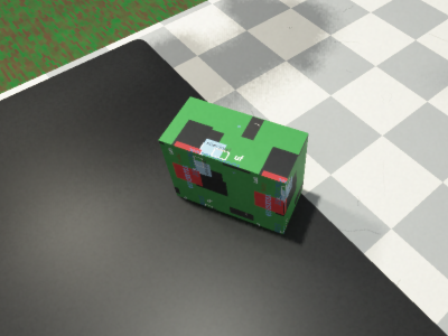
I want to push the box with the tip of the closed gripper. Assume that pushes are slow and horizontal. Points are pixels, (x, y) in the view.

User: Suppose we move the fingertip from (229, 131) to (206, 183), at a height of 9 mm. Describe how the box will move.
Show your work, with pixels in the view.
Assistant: In the view, it goes mostly down.
The center of mass is at (237, 166). Projected to the push's height, it's at (239, 184).
The push's line passes left of the center of mass.
Pushing down, left of the center of mass, turns it counterclockwise.
Answer: It slides, and turns counterclockwise by about 50° (seen from above).
